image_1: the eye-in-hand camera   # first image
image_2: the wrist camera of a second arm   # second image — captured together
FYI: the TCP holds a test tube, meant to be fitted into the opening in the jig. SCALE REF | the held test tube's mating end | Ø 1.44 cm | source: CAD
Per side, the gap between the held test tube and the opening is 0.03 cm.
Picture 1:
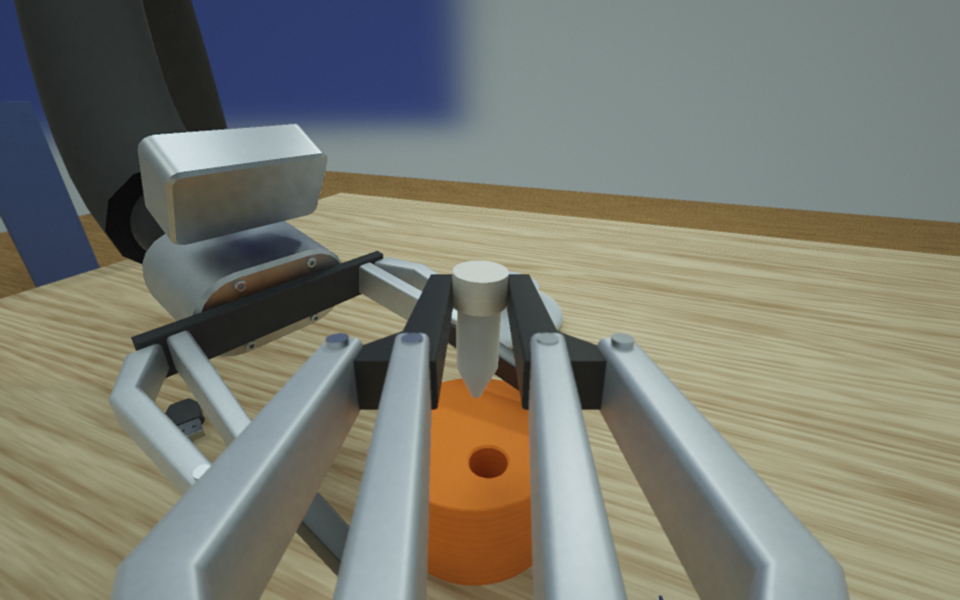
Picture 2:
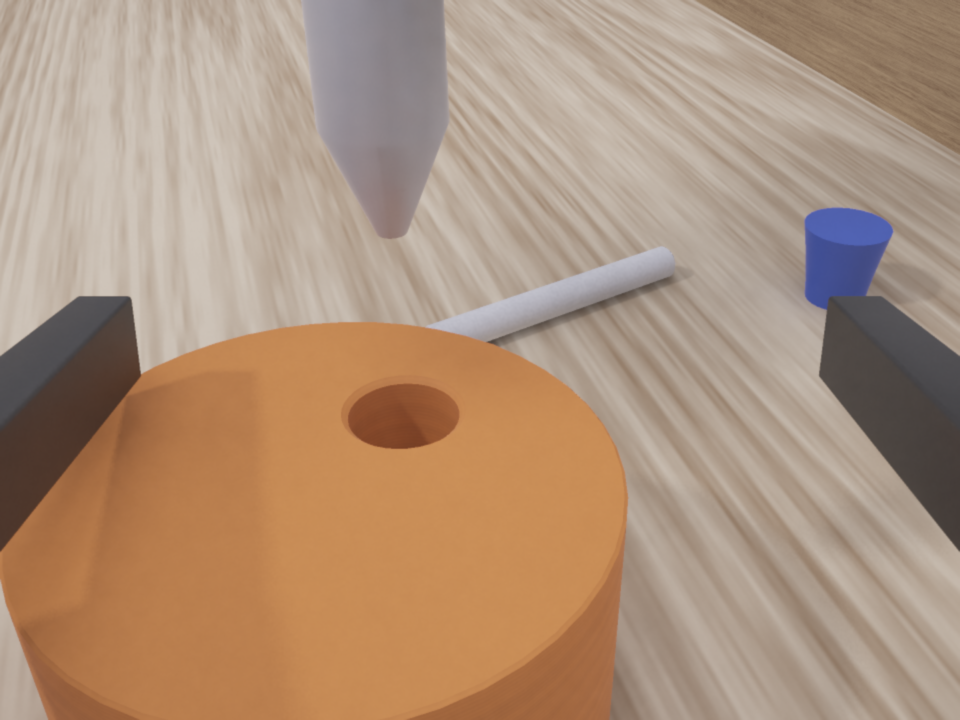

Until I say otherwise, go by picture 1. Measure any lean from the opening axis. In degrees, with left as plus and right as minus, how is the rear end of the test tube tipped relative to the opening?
-2°

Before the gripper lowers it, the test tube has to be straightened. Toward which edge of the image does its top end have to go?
Left

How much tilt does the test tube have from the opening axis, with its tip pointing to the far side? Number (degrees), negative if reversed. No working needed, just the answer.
0

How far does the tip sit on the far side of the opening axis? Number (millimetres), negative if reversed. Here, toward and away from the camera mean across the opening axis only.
+2.9

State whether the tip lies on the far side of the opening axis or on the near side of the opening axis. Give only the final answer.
Far side

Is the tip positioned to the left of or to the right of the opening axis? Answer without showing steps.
Left

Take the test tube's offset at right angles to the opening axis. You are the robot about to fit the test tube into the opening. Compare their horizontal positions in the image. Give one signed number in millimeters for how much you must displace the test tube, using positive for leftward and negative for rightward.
-4.6 mm

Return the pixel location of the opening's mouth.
(488, 460)

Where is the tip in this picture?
(475, 394)

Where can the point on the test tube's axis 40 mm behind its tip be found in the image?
(479, 293)

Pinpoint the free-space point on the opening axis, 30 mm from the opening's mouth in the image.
(488, 398)

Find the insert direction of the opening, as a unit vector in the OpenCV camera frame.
[0.00, 0.90, 0.44]

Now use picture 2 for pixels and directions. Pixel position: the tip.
(392, 232)

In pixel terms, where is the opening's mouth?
(403, 410)

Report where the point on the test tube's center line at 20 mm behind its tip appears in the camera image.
(377, 56)

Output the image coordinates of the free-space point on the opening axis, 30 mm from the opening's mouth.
(390, 204)

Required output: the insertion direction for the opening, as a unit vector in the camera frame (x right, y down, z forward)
[0.01, 0.83, 0.55]

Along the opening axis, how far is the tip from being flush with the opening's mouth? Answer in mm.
29.2 mm

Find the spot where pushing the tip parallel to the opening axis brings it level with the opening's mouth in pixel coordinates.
(404, 435)

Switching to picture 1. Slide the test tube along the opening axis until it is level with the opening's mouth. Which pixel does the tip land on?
(476, 454)

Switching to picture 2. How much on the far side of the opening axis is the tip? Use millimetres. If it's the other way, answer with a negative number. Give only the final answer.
-5.5
